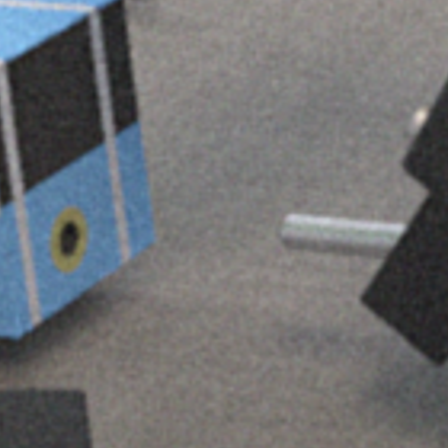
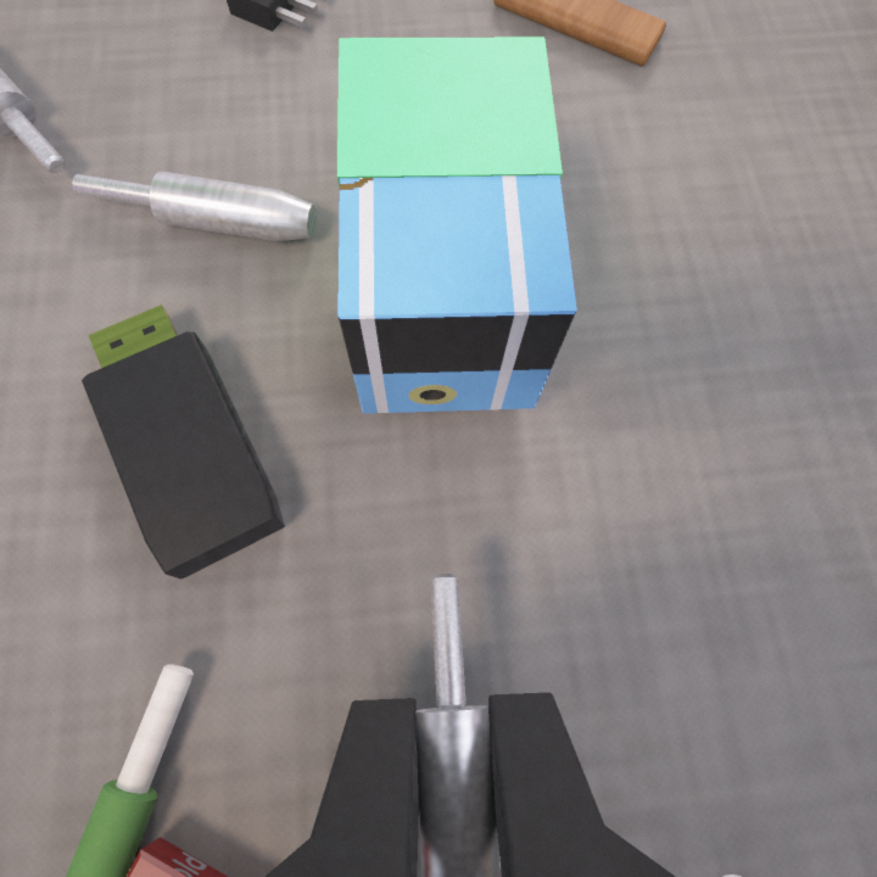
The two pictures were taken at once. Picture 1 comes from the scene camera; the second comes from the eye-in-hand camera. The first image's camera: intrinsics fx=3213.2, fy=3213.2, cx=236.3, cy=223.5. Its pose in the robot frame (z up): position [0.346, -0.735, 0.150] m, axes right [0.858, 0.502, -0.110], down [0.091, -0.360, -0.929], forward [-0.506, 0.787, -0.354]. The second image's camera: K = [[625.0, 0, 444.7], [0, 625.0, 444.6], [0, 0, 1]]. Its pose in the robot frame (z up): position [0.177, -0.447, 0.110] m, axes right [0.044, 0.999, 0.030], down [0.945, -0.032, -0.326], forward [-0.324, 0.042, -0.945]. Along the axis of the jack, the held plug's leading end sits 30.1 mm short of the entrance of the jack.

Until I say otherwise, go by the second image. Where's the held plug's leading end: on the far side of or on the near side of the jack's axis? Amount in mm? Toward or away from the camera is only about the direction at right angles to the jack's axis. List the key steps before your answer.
The second image: tip at (444, 574), jack at (432, 395)
The first image: tip at (285, 231), jack at (68, 239)
Let g be the gap along the axis, d the offset away from the second image's camera, and s the offset to the right in the second image
s ≈ 0.6 mm
In the second image it looks 26.1 mm out along the axis: 0.92 g + 0.4 d = 26.1
In the first image it looks -3.6 mm across the axis (down is positive): 0.89 d - 0.45 s = -3.6
Solving: g = 30.0 mm, d = -3.7 mm
=> 3.7 mm to the near side

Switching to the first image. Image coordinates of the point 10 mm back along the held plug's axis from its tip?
(363, 239)

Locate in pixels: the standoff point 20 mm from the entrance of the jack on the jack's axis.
(211, 255)

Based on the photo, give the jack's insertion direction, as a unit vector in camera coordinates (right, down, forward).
[-0.86, -0.09, 0.51]

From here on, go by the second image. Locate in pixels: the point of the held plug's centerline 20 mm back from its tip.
(452, 724)

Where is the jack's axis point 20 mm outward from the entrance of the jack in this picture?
(437, 512)

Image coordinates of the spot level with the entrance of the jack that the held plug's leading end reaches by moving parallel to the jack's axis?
(435, 385)

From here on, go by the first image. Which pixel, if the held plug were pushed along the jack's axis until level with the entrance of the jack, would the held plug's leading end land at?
(67, 208)

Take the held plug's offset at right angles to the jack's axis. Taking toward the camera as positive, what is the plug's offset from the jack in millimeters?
1.1 mm

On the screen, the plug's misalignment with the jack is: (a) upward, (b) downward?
(a) upward

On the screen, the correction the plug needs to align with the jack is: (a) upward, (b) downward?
(b) downward
